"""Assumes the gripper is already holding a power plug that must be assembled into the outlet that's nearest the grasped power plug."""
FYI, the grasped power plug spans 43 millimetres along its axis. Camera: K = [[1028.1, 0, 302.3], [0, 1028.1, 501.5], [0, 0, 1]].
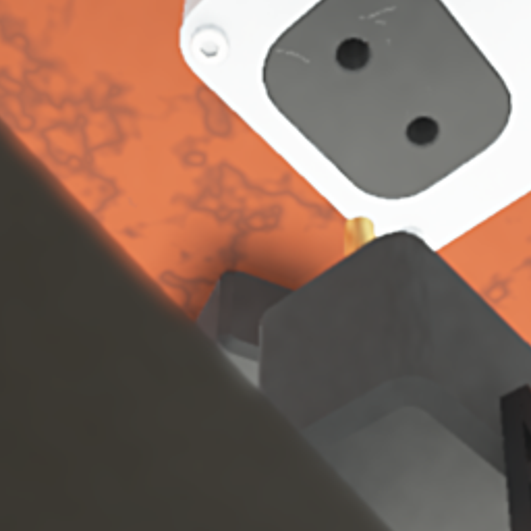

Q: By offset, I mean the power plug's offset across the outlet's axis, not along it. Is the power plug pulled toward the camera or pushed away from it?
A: pushed
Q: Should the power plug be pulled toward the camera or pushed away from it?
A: pulled
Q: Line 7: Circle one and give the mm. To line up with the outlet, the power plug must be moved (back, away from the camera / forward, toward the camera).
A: Forward, toward the camera, 1 mm
